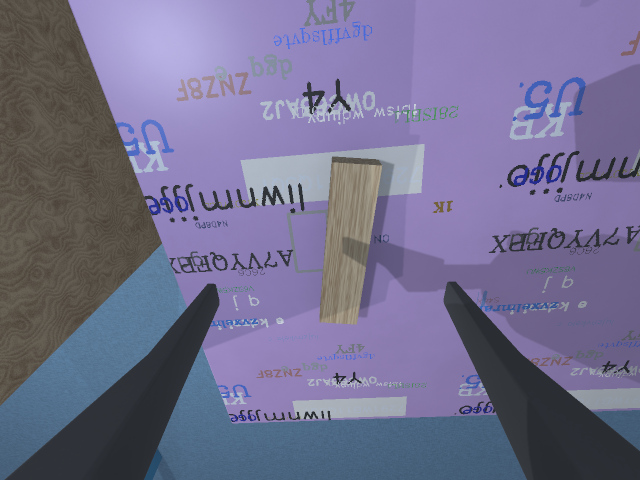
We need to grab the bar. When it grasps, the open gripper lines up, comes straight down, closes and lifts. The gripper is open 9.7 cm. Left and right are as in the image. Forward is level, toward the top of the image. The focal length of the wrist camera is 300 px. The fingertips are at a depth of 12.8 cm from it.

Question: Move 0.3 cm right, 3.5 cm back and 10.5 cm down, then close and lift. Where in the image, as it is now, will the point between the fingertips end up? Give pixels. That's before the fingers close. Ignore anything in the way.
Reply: [331, 244]

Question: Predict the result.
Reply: It's held firmly, and lifts cleanly.

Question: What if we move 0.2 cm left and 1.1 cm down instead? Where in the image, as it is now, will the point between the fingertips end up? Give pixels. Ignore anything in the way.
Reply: [326, 277]

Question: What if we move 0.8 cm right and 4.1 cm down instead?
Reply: [343, 245]

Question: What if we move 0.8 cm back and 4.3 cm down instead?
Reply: [329, 254]

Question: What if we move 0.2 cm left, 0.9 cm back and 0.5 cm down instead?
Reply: [324, 301]
